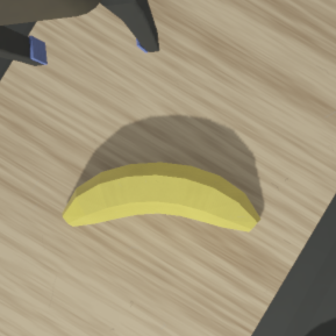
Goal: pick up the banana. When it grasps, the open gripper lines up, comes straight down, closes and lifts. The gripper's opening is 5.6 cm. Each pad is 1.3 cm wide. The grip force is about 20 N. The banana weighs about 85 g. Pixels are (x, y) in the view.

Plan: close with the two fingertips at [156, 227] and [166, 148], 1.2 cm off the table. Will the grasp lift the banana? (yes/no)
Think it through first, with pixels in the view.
Way in: clear.
The fingers overlap it by 1.9 cm from their tips.
Width at the pads: 3.6 cm
Once gripped, the pads press on it about 5° from head-on.
Weight: about 85 g
Center of mass: [160, 195], 0.6 cm horizontally from the middle of where it's gripped
The pads can hold that.
Answer: yes
